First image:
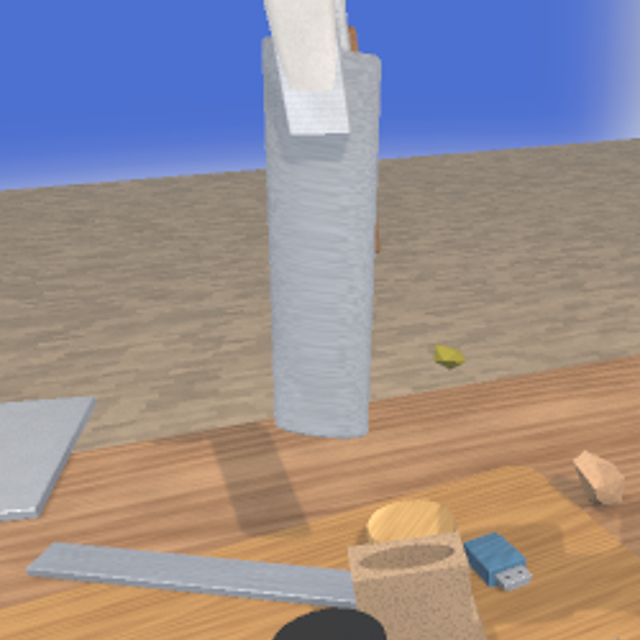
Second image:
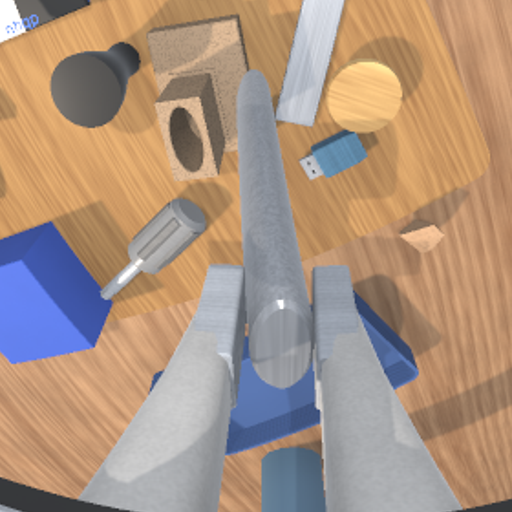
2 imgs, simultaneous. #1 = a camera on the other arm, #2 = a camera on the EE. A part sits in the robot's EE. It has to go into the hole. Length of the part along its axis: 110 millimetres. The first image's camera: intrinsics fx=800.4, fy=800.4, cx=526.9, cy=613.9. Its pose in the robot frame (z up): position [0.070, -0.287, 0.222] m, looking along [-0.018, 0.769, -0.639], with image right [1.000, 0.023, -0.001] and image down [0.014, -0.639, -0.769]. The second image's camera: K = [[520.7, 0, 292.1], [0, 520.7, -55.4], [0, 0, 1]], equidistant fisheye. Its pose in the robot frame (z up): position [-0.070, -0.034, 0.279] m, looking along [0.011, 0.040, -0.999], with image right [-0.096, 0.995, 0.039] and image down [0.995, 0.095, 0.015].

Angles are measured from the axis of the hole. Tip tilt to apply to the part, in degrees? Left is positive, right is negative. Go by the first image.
-9°
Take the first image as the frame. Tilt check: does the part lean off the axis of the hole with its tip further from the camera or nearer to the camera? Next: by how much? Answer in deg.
3 degrees nearer
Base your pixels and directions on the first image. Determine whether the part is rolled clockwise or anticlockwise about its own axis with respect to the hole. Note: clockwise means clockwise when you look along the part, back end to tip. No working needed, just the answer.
Clockwise
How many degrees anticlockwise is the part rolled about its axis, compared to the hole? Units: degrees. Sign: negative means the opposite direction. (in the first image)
-10
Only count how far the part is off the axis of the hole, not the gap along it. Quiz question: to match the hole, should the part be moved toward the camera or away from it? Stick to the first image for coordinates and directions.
Toward it
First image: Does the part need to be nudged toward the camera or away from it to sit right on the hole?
Toward it
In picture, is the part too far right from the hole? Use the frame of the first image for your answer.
No
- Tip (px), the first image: (321, 431)
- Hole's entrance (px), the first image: (407, 555)
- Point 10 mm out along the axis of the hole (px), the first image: (404, 531)
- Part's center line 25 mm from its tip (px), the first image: (321, 359)
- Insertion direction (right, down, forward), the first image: [0.00, 0.77, 0.64]
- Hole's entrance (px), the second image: (186, 140)
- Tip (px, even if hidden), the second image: (254, 106)
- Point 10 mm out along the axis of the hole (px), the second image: (182, 149)
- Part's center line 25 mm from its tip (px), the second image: (257, 140)
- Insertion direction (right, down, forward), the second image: [-0.04, -0.02, 1.00]
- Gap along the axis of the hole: 32 mm
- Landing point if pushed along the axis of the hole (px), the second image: (256, 82)
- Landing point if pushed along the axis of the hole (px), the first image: (335, 509)
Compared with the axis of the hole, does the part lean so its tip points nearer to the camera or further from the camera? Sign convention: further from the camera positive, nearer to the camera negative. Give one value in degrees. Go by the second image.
-7
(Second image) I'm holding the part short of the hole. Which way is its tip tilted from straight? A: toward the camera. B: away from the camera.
A
